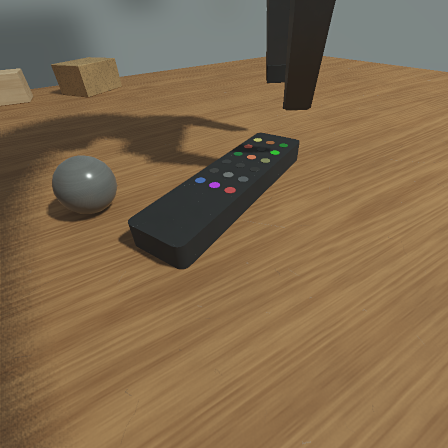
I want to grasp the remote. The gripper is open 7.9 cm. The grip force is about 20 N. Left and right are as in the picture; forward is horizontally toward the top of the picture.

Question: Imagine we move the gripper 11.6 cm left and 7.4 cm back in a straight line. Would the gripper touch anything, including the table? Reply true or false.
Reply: false
